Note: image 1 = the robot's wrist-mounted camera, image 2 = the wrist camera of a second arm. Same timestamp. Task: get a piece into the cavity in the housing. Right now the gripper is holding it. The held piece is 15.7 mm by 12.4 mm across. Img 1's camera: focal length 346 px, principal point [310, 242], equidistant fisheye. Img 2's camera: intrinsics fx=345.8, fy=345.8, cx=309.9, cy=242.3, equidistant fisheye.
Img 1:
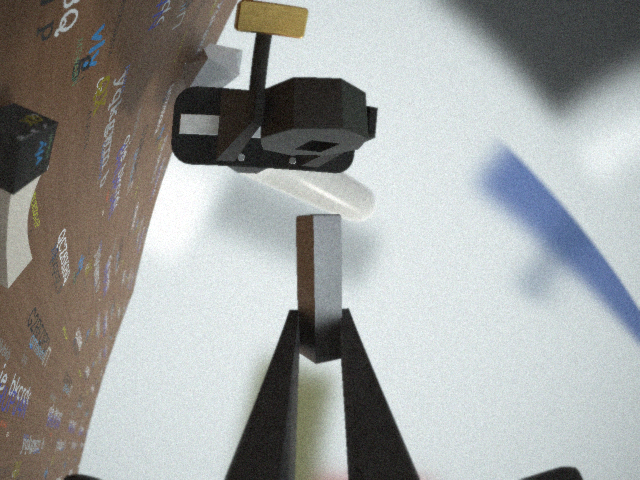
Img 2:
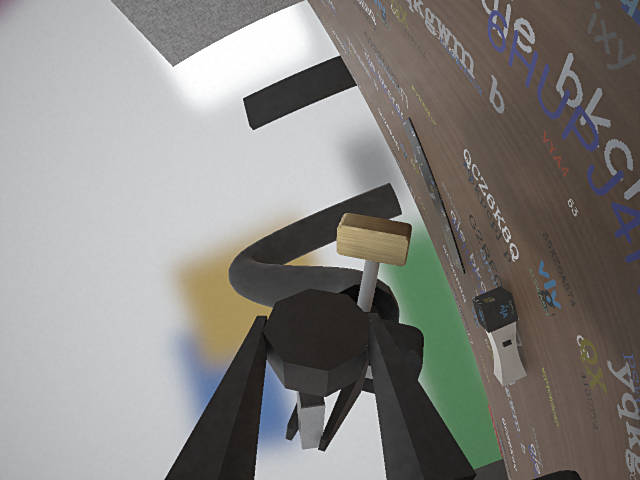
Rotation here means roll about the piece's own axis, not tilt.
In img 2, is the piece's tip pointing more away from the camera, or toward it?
Toward

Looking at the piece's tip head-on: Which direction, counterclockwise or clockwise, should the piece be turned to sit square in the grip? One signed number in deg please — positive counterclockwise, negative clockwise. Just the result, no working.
-29
